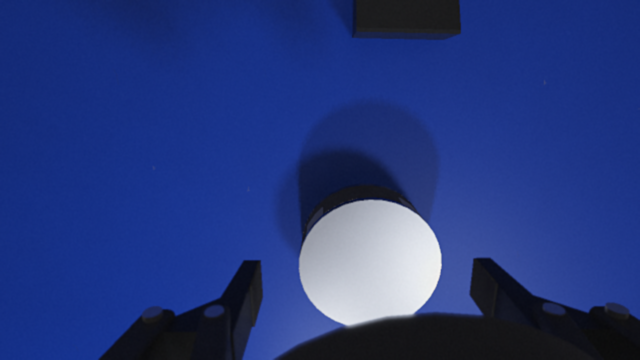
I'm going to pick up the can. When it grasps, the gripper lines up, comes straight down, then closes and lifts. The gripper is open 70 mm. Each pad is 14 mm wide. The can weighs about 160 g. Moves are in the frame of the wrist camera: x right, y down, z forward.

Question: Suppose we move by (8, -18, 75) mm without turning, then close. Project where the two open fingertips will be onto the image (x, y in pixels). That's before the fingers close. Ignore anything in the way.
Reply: (298, 208) and (426, 206)

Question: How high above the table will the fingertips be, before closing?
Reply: 43 mm

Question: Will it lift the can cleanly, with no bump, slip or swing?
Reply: No

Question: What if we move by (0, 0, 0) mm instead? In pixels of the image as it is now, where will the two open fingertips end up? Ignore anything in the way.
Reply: (262, 278) and (471, 276)

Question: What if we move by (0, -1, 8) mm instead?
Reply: (265, 268) and (461, 266)
